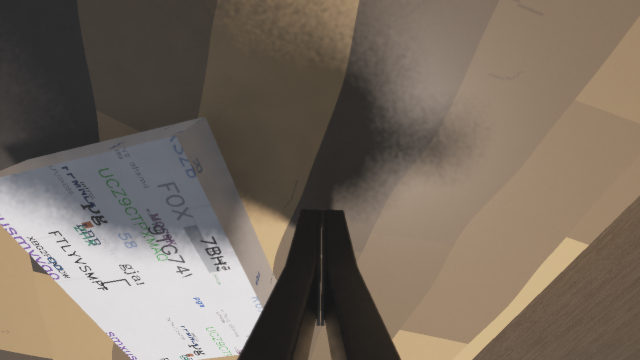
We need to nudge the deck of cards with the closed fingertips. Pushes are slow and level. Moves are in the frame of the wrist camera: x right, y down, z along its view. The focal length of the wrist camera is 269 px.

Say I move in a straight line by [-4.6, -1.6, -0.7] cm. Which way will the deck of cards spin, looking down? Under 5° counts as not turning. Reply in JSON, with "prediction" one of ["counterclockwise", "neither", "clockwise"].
{"prediction": "counterclockwise"}

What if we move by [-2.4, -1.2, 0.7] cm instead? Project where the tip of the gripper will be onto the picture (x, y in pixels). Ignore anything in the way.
[258, 200]
